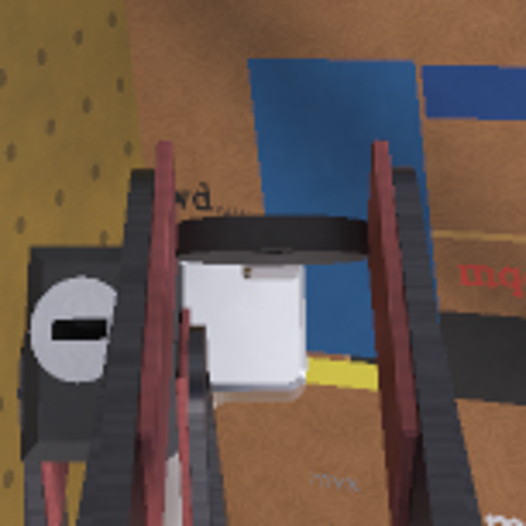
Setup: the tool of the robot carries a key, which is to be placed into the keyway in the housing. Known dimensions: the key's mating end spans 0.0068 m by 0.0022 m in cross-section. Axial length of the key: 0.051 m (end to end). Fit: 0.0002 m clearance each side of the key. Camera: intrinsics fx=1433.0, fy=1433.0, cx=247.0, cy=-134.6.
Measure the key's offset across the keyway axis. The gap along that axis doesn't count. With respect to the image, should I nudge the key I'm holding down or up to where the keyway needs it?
down
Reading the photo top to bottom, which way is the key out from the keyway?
Toward the top
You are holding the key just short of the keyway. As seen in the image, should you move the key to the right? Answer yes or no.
No
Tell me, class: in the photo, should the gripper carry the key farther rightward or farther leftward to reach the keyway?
It should carry it farther leftward.
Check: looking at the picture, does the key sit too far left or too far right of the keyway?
Too far right
